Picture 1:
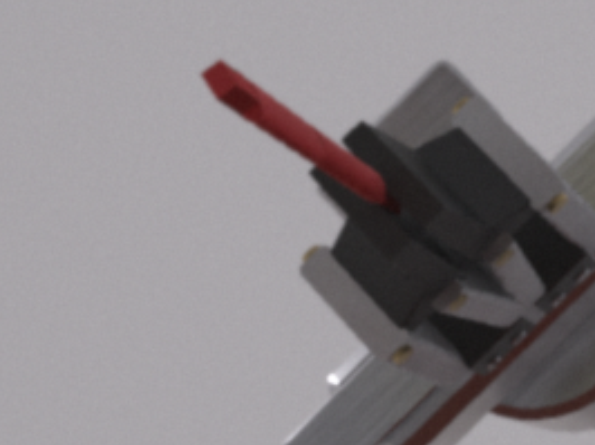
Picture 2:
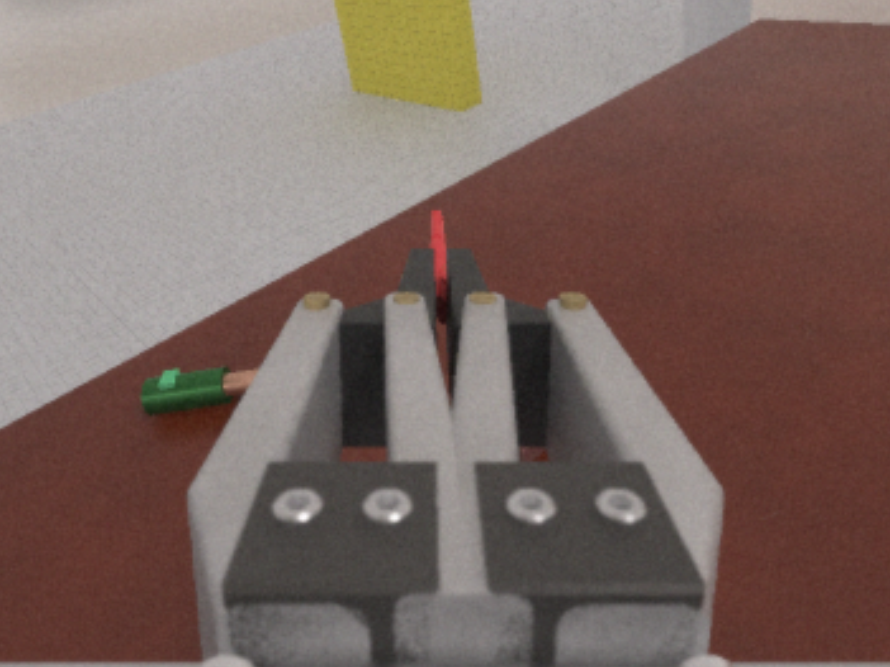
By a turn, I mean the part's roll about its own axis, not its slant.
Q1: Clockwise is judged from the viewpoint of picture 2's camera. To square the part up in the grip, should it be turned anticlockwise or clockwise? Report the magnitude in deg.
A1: 9.0° clockwise
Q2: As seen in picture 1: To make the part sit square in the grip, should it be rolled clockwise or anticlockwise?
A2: Anticlockwise
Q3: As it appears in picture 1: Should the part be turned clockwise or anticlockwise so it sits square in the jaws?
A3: Anticlockwise
